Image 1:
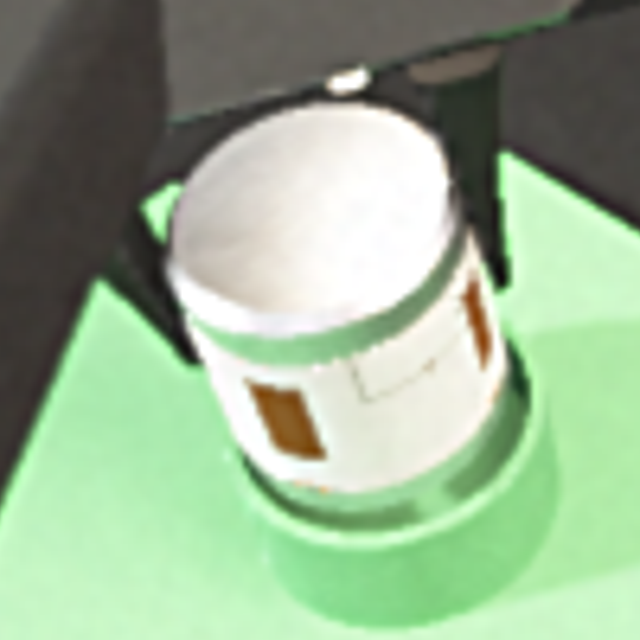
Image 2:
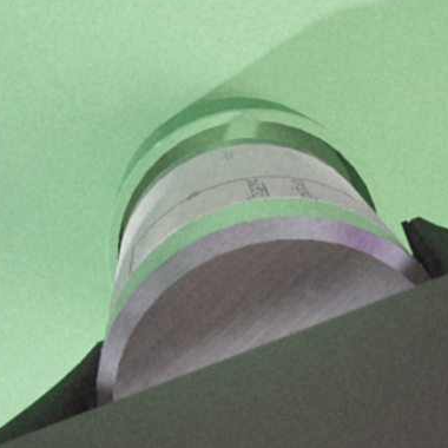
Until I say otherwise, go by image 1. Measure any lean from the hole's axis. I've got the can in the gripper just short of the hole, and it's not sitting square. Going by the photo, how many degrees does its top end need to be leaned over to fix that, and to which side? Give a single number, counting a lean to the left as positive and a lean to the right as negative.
-2°

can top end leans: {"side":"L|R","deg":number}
{"side":"L","deg":2}

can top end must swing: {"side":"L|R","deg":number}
{"side":"R","deg":2}

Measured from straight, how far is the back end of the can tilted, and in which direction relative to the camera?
2°, toward the camera

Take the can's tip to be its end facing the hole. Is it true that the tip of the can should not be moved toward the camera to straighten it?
No

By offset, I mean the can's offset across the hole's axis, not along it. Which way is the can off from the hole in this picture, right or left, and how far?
Left, 1.0 mm

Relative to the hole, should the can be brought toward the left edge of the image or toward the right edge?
It should be brought toward the right edge.

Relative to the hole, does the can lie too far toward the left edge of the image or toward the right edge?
It lies too far toward the left edge.
